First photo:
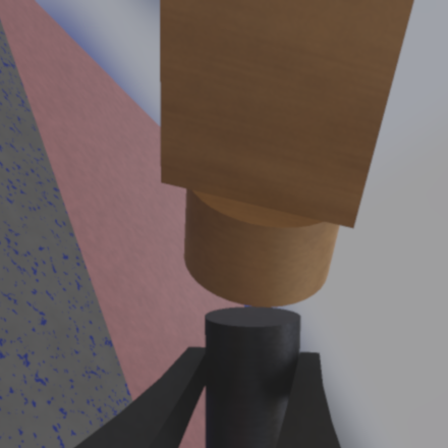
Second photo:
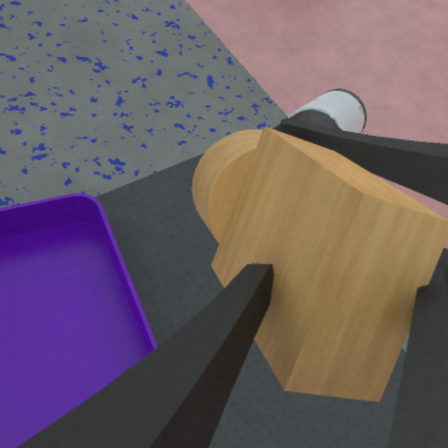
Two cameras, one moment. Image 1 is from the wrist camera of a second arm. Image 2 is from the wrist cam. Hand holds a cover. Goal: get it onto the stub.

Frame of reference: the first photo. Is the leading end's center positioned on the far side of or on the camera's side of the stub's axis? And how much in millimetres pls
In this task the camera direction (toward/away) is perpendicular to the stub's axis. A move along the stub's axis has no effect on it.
Camera's side, 0.4 mm
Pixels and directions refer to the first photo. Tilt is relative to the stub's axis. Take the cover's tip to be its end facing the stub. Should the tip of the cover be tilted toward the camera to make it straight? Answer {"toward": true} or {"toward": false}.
{"toward": true}
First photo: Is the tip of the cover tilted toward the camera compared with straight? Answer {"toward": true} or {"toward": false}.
{"toward": false}
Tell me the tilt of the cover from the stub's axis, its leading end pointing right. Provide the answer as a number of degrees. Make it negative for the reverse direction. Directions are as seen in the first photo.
-5.3
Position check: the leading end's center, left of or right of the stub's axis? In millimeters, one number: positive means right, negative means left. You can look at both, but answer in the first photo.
0.9
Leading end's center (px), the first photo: (258, 260)
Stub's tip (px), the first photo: (253, 315)
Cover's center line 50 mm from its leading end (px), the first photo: (288, 39)
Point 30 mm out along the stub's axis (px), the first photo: (255, 186)
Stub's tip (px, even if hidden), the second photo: (265, 177)
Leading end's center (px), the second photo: (253, 186)
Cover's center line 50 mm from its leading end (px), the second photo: (311, 244)
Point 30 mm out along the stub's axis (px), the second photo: (231, 205)
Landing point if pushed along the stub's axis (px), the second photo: (267, 175)
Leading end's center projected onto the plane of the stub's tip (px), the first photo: (257, 316)
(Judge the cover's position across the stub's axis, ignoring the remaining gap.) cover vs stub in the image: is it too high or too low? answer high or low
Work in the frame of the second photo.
high
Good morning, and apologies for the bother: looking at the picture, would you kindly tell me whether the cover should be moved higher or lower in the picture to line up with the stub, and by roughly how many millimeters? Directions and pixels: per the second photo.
Lower, by 0.7 mm
